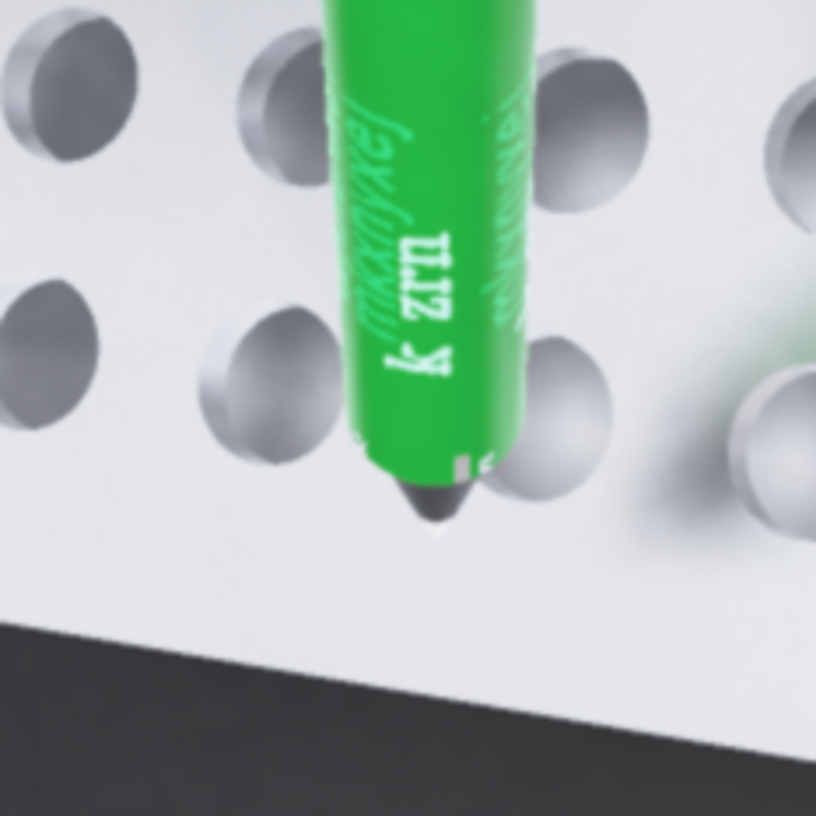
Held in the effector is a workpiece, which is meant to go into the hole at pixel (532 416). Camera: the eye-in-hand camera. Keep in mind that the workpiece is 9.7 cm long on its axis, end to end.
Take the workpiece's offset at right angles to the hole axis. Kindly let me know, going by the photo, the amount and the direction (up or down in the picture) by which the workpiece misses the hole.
Down, 7 mm

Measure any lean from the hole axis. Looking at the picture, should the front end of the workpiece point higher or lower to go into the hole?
higher

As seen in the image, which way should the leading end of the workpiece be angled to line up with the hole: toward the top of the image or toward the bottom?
top

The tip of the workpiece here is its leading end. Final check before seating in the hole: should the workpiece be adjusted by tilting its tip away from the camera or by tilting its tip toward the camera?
It should be adjusted by tilting its tip 17.8° toward the camera.

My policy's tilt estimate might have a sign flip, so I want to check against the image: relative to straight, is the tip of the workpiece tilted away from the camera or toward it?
The tip is tilted away from the camera.

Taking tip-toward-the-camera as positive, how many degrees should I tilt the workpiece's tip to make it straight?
17.8 degrees

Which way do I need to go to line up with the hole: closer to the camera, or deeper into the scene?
Deeper into the scene.
